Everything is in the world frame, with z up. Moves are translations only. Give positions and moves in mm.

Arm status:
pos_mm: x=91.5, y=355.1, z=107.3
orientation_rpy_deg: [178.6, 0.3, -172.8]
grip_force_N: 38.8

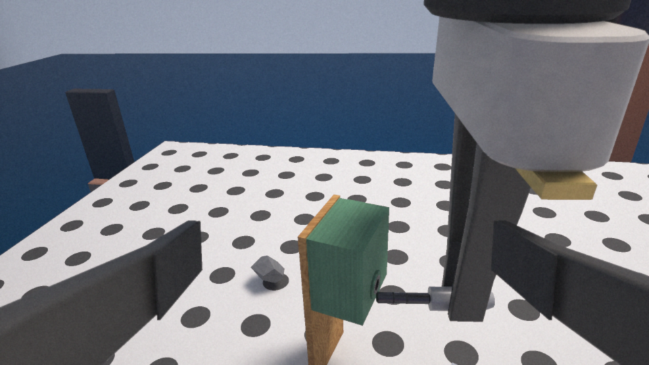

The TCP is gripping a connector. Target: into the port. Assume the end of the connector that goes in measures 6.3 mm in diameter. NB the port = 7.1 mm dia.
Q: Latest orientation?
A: [178.6, 0.3, -172.8]
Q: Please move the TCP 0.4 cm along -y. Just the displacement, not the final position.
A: x=0.0, y=-4.0, z=0.0
